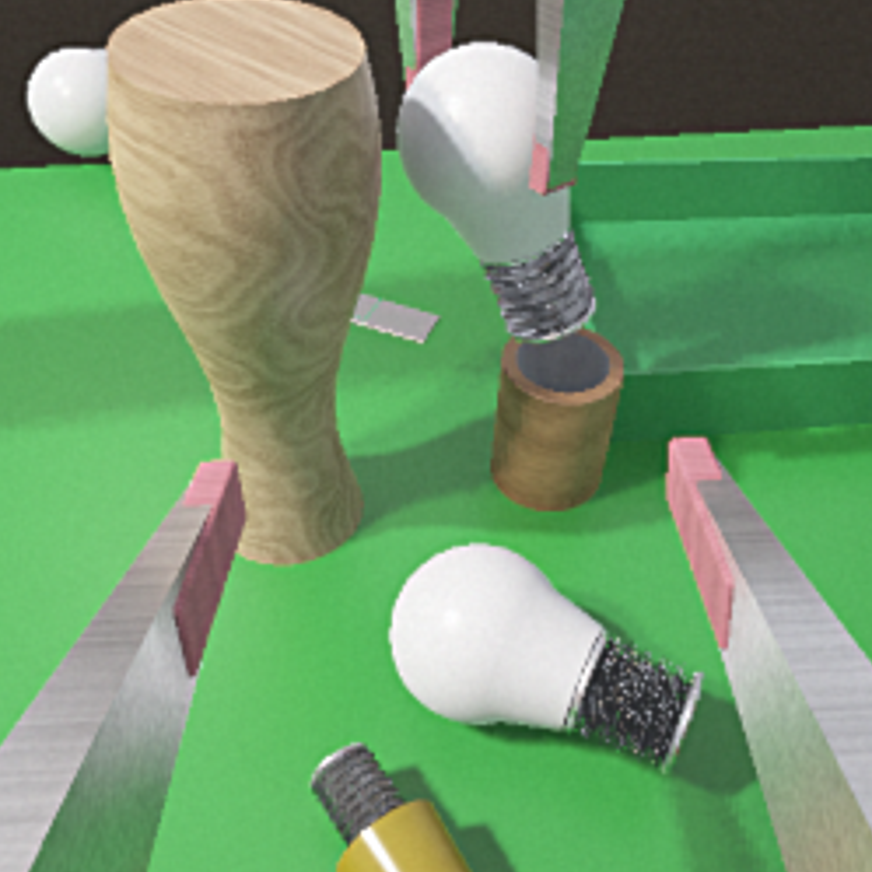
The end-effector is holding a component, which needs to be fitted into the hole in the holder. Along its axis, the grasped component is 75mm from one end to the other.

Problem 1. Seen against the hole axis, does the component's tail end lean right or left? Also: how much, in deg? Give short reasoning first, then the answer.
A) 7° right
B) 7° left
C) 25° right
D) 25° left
Bottom at [553, 318]
50 mm back along its center line: [490, 151]
If it were straight, that would be at [577, 153]
The difference has a component of 88.0 px left
At about 4.12 px/mm, that's 88.0 / 4.12 = 21.4 mm
Its tail end leans asin(21.4 / 50) = 25° that way, so its bottom points right
Final answer: D

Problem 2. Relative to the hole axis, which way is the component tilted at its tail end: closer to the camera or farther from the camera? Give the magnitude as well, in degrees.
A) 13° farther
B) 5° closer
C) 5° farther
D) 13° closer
C

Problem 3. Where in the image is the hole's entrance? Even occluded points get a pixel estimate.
[563, 361]

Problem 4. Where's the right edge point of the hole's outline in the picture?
[610, 368]

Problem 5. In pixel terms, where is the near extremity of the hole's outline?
[558, 392]

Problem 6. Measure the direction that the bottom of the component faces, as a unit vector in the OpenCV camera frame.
[0.34, 0.76, 0.55]

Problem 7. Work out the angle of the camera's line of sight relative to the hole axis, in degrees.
50

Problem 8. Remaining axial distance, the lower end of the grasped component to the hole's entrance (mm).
15.2 mm

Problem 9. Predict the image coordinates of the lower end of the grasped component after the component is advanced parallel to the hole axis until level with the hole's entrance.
[547, 360]
